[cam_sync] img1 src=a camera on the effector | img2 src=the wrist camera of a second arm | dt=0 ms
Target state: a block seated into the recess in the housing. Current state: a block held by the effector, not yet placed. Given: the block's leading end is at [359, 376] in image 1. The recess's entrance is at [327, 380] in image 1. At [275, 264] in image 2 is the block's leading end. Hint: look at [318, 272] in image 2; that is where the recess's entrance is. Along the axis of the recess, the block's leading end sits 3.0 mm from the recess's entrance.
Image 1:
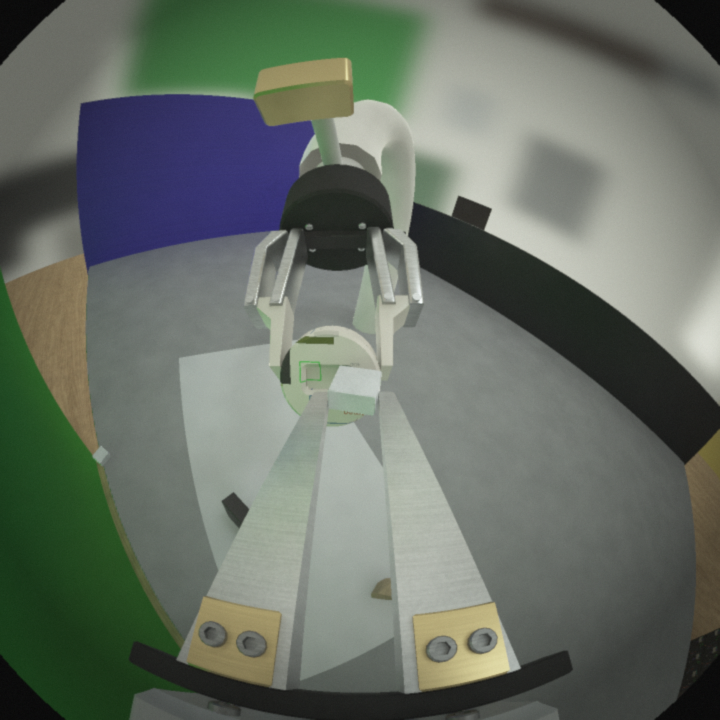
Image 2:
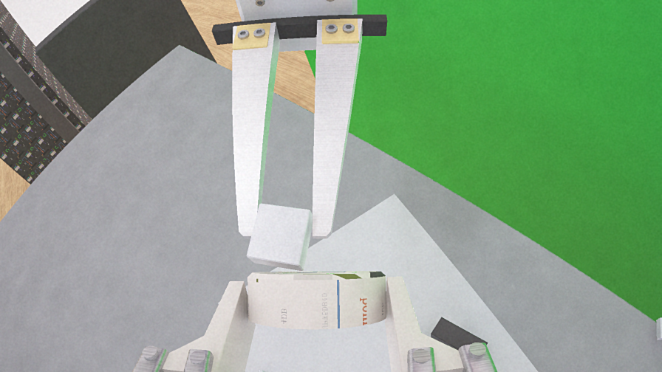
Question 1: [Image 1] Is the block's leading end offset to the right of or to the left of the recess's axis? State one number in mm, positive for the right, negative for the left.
14.2
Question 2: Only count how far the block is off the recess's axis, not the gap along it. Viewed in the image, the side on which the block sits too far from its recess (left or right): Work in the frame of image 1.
Right
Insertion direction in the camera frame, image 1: [-0.01, -0.26, 0.97]
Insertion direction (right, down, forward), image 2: [0.02, 0.98, -0.21]
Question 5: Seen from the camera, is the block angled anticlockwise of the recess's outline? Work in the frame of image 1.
No
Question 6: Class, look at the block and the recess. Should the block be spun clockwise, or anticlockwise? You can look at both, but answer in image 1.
anticlockwise
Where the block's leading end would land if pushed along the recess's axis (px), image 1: [359, 374]
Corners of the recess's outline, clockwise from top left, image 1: [304, 367], [350, 369], [350, 392], [305, 391]
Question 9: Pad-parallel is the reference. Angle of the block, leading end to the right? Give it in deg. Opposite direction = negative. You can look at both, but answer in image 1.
9.8
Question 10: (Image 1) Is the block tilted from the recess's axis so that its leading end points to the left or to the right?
Right
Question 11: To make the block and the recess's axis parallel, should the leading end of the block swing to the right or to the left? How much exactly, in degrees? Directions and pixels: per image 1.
Left, 8.0 degrees
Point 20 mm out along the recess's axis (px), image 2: [317, 216]
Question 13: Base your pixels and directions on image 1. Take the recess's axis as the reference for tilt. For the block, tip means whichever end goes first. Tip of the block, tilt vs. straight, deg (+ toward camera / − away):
14.3°
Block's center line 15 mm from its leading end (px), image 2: [284, 224]
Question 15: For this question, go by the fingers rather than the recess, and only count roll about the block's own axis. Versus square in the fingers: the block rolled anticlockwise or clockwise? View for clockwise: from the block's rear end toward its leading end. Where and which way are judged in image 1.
Clockwise
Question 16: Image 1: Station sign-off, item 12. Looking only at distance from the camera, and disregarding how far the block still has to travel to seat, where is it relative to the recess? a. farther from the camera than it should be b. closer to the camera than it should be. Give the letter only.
b
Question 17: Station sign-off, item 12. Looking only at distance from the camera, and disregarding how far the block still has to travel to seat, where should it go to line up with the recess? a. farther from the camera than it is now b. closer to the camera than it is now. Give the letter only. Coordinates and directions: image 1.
a
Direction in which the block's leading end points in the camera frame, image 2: [-0.17, 0.90, -0.41]
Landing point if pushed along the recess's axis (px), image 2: [275, 272]
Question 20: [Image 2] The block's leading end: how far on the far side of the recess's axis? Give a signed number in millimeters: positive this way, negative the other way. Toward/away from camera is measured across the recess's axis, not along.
-0.7
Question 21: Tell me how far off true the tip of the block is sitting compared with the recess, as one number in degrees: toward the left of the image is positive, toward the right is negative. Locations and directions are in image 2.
11.8°
